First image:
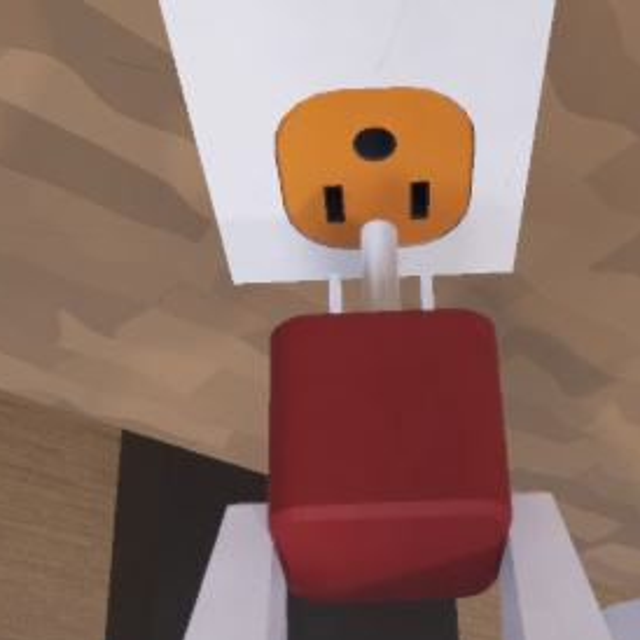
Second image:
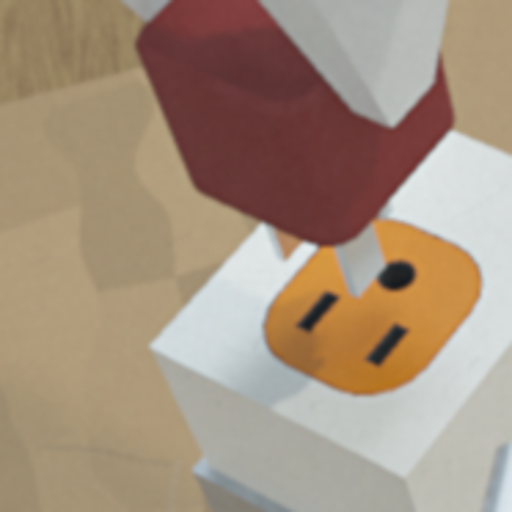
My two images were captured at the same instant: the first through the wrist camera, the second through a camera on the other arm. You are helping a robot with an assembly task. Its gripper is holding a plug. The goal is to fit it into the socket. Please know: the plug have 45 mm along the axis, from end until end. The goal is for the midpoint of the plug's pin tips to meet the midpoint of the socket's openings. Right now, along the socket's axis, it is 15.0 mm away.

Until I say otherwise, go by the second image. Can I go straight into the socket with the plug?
Yes. It's lined up and straight, so slide it straight in.
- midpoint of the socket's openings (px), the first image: (376, 176)
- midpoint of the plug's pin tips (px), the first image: (379, 260)
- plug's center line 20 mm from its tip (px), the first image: (384, 384)
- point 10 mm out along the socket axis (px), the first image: (378, 231)
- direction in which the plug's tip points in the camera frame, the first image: [-0.03, -0.93, 0.37]
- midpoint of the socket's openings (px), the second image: (373, 303)
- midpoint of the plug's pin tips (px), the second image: (353, 238)
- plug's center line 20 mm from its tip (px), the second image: (323, 143)
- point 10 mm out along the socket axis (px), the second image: (359, 261)
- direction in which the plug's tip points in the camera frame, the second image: [0.05, 0.61, 0.79]
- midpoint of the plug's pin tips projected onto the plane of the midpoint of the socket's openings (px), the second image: (373, 302)
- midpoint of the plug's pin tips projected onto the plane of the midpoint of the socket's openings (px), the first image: (376, 176)
